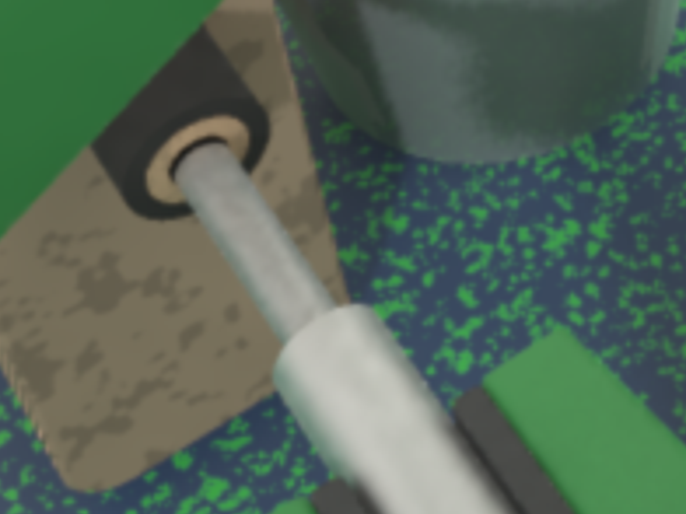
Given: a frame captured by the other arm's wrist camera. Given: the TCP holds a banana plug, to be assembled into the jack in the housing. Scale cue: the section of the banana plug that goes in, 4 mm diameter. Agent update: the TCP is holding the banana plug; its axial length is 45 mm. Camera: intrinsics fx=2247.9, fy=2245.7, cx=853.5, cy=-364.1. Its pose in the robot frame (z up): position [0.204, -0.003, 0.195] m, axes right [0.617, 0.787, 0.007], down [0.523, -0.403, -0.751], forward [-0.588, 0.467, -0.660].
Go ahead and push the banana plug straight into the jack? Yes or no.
Yes. It's lined up and straight, so push it straight in.
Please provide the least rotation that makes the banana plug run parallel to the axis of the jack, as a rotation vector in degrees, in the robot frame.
[0, 0, 0]
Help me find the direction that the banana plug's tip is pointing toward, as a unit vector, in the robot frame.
[-1.00, 0.00, 0.00]
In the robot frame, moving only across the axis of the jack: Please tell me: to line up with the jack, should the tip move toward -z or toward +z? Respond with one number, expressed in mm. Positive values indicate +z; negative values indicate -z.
0.0
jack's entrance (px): [198, 159]
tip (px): [199, 161]
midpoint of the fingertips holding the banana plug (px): [405, 480]
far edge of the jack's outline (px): [209, 175]
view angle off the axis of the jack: 52.7 deg
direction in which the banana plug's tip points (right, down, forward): [-0.62, -0.52, 0.59]
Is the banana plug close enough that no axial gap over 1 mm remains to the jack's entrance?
yes
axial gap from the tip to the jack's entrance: 0.2 mm
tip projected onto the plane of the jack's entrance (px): [198, 159]
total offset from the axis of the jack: 0.0 mm
